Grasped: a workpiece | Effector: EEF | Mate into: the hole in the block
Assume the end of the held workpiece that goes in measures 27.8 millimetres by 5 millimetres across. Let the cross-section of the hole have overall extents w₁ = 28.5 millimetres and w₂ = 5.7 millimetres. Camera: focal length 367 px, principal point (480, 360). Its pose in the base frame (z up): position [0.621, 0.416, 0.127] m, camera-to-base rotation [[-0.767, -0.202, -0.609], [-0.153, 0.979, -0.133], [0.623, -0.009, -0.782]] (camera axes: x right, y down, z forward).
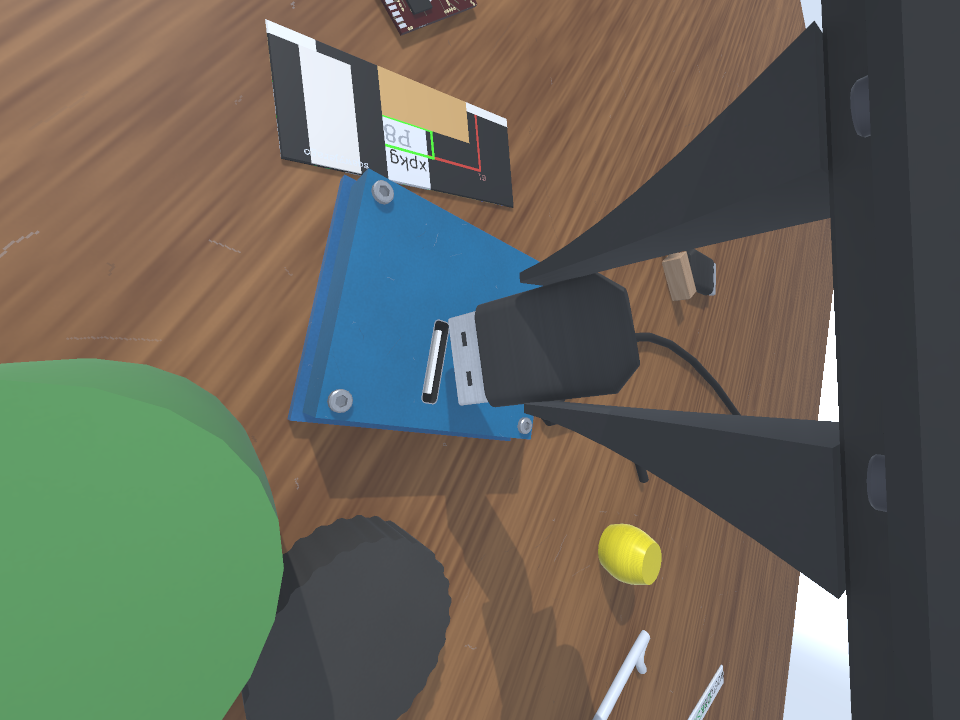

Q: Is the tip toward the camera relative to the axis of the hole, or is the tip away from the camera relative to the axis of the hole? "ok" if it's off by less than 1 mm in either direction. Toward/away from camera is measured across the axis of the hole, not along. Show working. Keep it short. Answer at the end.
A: Tip at (457, 361), hole at (435, 361)
Gap along the axis ≈ 12.5 mm
Pushed straight in, it lands at (436, 361)
Its miss has a component of 0.7 px away from the camera
Scale that way ≈ 2.49 px/mm
Offset = 0.7 / 2.49 = 0.3 mm
Final answer: ok
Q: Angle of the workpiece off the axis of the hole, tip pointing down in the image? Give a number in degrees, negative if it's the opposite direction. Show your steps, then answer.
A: Tip at (457, 361)
50 mm back along its center line: (620, 329)
If it were straight, that would be at (593, 360)
The difference has a component of 33.3 px up in the image
At about 4.36 px/mm, that's 33.3 / 4.36 = 7.6 mm
Its tail end leans asin(7.6 / 50) = 9° that way, so its tip points down in the image
Final answer: 9
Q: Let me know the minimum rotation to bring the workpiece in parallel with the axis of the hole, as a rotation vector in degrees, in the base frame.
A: [-13, 17, 0]
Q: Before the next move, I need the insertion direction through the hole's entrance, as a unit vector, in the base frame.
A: [0.00, 0.00, -1.00]
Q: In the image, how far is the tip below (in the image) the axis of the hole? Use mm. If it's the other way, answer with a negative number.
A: 0.1
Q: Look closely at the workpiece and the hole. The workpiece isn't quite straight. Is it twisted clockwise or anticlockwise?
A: anticlockwise
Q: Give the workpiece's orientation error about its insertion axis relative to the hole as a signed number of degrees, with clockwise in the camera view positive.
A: -13°
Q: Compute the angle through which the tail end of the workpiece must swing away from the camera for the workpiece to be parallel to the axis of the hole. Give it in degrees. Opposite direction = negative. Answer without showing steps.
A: -20
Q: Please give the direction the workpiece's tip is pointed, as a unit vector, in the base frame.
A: [0.29, 0.22, -0.93]
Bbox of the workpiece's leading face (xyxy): [447, 318, 467, 405]
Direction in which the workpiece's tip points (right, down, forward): [-0.84, 0.16, 0.52]
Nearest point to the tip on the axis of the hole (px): (456, 361)
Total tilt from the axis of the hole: 21°
